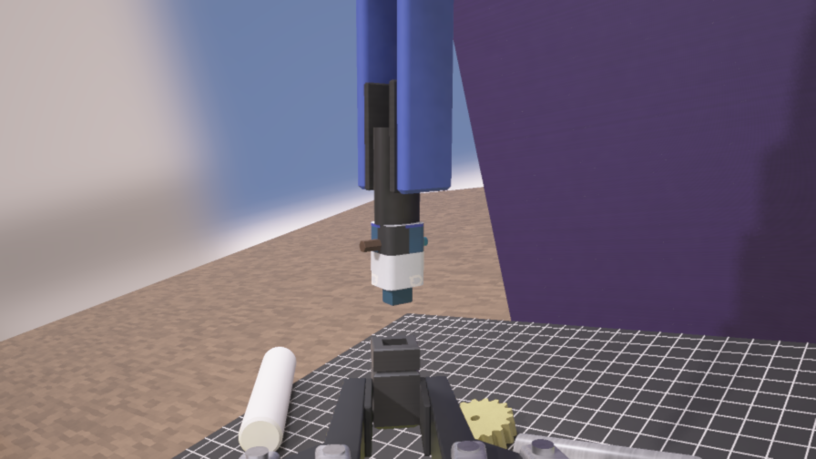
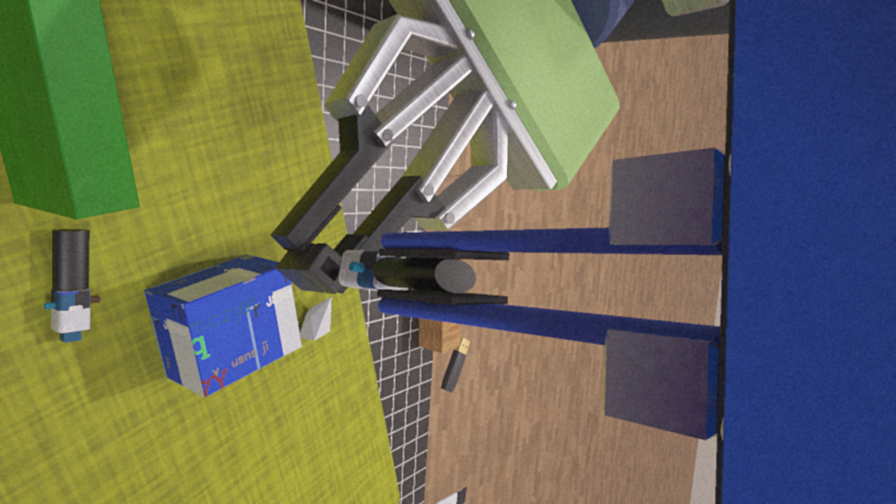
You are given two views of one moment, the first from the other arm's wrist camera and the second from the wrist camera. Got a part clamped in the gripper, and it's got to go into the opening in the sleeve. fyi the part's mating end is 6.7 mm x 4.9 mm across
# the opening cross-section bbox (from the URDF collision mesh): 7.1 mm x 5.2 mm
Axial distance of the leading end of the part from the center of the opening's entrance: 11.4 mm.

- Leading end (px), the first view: [397, 302]
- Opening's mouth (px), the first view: [394, 341]
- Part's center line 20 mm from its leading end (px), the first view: [397, 231]
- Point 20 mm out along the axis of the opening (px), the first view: [394, 272]
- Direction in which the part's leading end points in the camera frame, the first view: [0.00, 0.99, 0.15]
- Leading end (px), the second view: [348, 269]
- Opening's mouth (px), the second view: [331, 268]
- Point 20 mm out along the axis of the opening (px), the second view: [366, 271]
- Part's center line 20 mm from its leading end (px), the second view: [387, 271]
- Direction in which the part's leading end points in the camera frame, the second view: [-0.67, -0.01, 0.74]
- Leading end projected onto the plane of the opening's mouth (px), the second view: [328, 268]
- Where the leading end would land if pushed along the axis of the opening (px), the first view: [397, 341]
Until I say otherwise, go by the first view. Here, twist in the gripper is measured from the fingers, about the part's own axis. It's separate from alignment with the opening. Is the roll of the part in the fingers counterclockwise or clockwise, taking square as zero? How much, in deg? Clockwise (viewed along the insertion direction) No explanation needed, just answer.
8 deg clockwise
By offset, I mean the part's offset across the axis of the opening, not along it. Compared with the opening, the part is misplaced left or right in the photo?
Right
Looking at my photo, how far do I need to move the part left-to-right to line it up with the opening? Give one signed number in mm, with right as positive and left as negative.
-0.8 mm
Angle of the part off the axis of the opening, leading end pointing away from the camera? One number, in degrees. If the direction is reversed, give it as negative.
0
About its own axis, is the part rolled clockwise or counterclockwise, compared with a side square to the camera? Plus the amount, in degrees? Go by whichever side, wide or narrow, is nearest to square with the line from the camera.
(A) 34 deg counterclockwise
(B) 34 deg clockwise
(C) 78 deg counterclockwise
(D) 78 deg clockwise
A
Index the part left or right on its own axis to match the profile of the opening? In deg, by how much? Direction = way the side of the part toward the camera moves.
28 deg left
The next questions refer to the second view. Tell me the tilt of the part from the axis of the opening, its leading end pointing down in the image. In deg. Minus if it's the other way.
0
